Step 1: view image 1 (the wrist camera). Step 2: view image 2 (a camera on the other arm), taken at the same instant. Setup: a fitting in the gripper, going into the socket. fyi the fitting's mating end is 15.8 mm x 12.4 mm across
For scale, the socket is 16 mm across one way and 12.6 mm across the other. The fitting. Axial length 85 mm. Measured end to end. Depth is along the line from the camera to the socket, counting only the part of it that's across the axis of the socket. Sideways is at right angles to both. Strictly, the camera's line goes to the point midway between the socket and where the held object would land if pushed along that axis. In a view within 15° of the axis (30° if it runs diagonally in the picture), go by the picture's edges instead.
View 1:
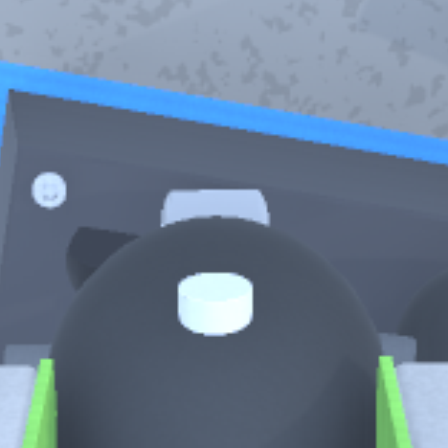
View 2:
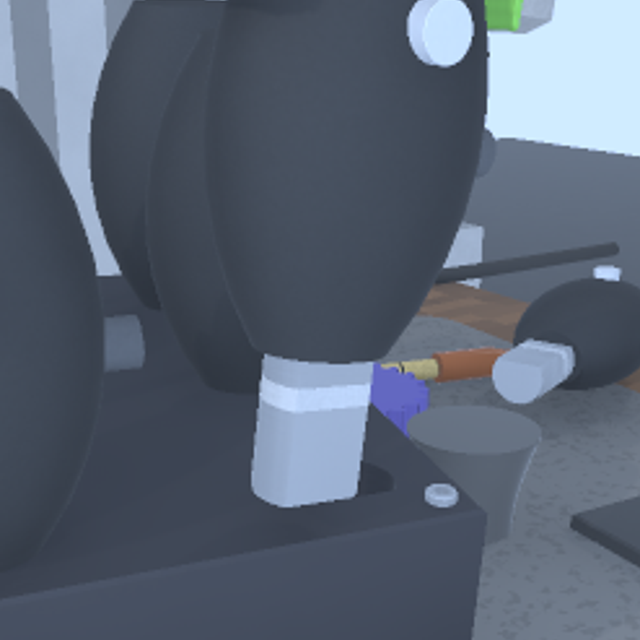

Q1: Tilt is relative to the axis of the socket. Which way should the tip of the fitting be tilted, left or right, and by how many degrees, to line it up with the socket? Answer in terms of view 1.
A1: Left, 10.1 degrees

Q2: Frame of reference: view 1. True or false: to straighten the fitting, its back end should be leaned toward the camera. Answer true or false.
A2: true

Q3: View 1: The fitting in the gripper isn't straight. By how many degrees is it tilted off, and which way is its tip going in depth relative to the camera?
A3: 1.8°, tip toward the camera

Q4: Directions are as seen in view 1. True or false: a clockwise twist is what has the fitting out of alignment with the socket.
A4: False

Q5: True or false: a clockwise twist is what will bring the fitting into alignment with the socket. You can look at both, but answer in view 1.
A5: True

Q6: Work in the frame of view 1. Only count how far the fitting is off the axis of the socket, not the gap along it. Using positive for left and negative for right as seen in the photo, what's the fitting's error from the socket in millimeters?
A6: -16 mm

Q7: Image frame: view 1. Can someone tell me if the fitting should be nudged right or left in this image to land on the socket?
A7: It should be nudged left.

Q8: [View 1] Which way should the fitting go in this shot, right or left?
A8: It should go left.

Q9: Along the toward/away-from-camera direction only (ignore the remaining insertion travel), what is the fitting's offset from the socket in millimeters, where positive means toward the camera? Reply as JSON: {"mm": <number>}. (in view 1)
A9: {"mm": 2}
